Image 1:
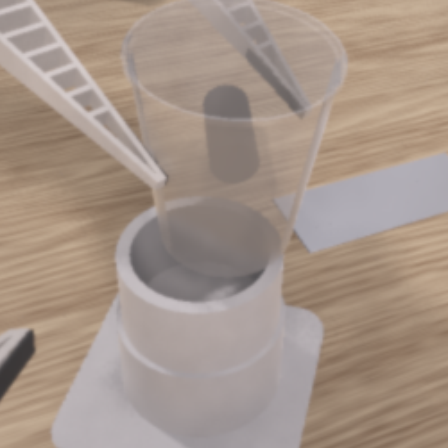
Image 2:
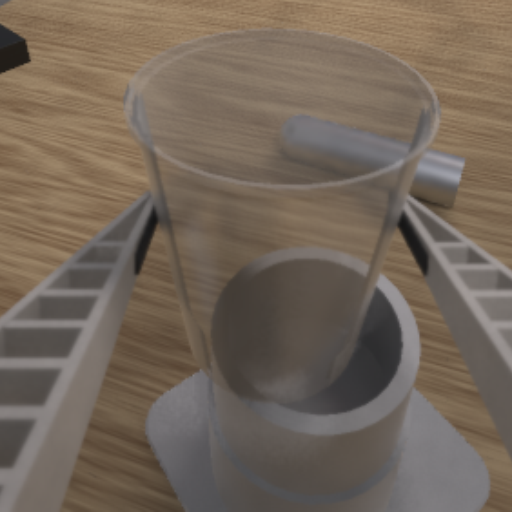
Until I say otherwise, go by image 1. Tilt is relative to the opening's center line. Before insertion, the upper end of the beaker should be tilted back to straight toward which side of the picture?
Left

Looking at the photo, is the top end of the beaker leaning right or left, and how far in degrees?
Right, 2°

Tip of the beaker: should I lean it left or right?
Right.

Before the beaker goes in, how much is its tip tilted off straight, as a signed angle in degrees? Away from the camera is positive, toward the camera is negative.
+3°

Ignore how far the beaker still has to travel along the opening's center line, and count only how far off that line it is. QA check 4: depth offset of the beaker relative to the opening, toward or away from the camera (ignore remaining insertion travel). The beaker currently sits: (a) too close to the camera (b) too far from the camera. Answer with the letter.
b

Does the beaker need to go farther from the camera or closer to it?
Closer to the camera, by 7.9 mm.

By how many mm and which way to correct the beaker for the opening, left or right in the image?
8.5 mm left
